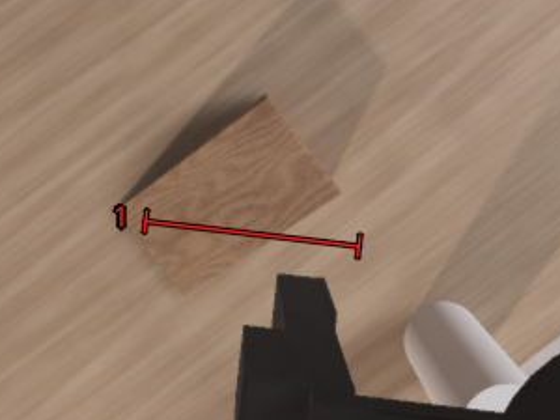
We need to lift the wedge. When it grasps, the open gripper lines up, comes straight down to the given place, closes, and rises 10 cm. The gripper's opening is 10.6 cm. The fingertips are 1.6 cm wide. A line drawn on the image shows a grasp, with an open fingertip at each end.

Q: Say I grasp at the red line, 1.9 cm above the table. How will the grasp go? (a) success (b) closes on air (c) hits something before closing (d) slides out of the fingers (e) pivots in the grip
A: d
